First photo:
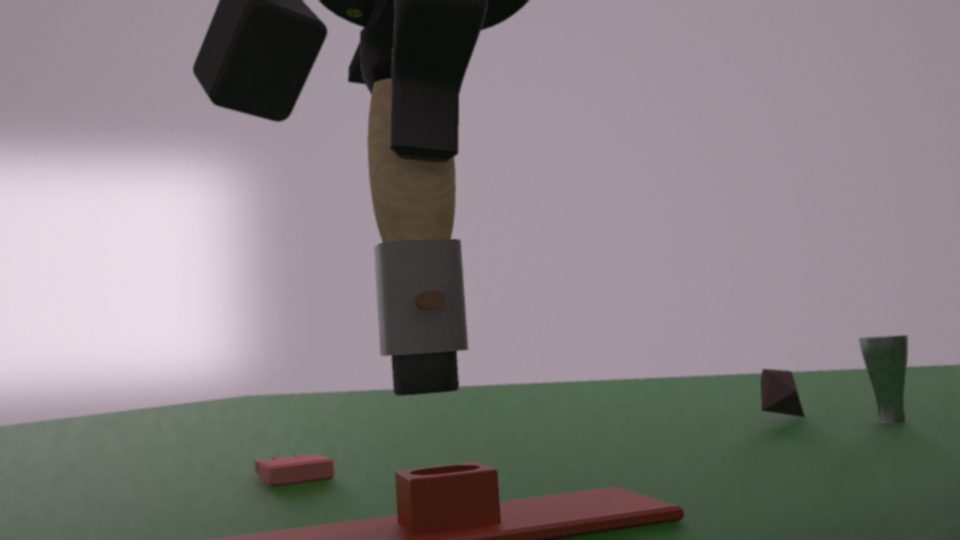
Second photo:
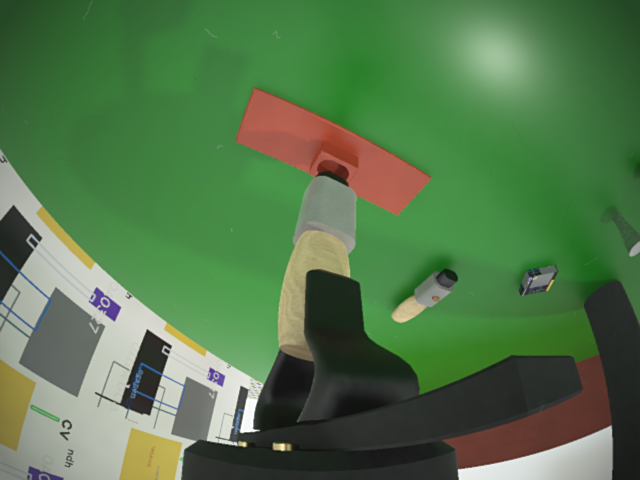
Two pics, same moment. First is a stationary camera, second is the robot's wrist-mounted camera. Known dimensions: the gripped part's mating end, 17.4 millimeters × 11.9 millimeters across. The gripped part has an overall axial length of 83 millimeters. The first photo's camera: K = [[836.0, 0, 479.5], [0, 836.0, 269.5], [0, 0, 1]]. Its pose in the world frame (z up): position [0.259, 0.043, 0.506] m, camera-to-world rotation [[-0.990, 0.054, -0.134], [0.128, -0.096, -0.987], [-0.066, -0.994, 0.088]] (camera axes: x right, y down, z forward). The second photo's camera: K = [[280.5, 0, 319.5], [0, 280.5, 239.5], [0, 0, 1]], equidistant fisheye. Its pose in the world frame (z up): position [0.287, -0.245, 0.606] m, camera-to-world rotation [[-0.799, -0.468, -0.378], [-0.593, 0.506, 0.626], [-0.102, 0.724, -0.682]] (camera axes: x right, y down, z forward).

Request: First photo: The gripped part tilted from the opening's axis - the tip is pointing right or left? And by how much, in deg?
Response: 0°
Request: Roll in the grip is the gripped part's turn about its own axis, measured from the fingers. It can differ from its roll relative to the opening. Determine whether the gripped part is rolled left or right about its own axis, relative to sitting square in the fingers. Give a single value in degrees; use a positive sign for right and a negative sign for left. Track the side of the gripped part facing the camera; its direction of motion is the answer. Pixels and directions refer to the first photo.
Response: -1
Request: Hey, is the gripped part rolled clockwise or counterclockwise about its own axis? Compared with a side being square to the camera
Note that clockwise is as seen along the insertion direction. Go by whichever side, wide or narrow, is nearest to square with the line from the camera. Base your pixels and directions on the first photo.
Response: counterclockwise
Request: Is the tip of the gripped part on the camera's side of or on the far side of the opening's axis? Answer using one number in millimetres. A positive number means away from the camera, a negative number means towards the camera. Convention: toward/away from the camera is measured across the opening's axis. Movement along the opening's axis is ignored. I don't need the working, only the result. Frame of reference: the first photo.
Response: 5
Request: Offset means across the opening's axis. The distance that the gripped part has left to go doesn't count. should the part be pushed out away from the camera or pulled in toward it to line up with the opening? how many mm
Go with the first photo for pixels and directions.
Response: pulled in toward the camera, 5 mm
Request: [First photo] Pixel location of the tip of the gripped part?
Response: [426, 392]
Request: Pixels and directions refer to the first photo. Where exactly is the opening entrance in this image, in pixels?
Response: [445, 469]
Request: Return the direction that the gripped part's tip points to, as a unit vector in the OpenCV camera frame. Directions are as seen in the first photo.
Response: [0.07, 0.99, -0.09]
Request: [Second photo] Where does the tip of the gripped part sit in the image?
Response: [331, 183]
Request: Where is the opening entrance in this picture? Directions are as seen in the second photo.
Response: [333, 171]
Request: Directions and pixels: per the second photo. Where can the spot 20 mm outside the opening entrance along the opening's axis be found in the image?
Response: [330, 193]
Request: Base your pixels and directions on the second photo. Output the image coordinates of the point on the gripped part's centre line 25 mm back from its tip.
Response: [327, 217]
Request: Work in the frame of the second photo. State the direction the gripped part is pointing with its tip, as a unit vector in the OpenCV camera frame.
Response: [0.11, -0.72, 0.68]
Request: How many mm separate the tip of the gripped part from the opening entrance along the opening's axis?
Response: 20 mm
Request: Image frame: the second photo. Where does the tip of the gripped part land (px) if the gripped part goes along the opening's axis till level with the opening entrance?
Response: [334, 162]
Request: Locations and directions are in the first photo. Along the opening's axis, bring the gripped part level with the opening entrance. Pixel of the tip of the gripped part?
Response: [431, 468]
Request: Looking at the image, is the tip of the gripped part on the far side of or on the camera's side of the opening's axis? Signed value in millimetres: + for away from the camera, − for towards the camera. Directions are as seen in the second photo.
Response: -6
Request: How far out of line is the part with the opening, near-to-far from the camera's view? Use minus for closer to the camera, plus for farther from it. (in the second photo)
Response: -6 mm
